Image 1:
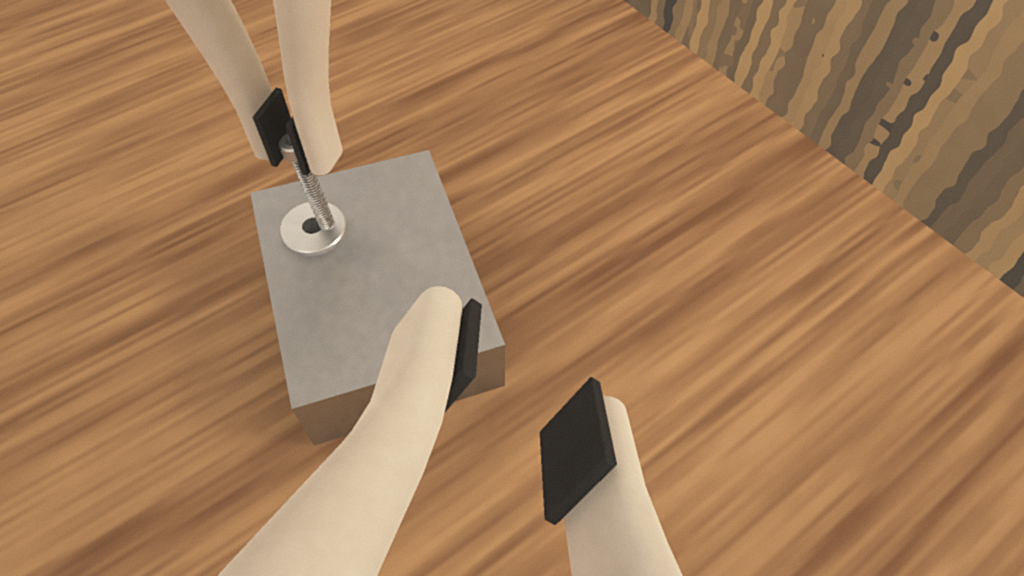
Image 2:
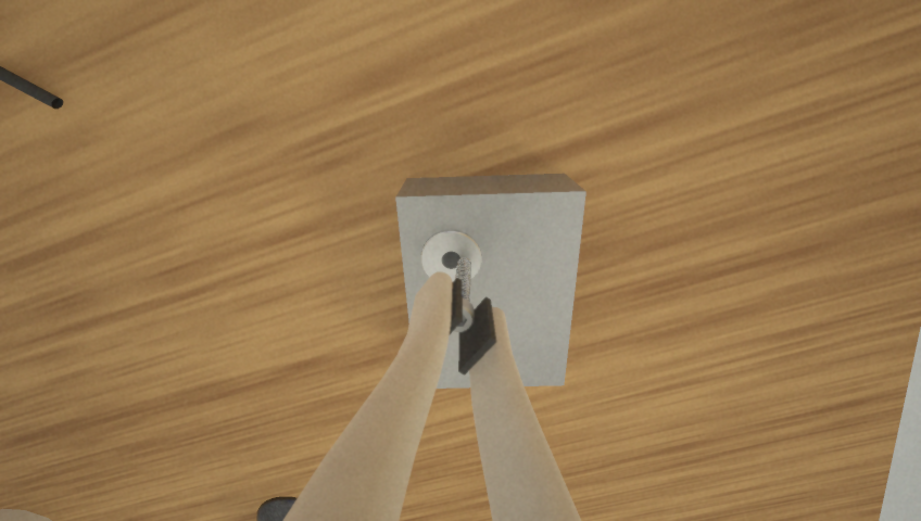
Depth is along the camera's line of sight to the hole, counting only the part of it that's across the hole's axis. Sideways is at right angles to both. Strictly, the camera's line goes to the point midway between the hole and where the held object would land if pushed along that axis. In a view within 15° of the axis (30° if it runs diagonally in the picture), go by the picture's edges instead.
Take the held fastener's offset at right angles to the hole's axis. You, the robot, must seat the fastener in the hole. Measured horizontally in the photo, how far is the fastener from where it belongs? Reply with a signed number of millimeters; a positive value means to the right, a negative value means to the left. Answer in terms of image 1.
+4.3 mm
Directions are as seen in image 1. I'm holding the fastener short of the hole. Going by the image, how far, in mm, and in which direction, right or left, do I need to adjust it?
4.3 mm, left
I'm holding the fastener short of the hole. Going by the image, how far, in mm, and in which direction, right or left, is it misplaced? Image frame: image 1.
4.3 mm, right
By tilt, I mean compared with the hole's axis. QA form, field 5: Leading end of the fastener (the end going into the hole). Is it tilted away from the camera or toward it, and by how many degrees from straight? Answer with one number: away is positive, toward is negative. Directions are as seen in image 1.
-2.5°
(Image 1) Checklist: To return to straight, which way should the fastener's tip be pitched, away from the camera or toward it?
The tip should be pitched 2.5° away from the camera.
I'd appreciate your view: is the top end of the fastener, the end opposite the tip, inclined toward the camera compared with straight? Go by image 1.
No
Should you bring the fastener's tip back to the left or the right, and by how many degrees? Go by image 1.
The left, 2.9°
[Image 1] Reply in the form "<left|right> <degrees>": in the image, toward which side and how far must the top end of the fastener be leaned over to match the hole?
right 2.9
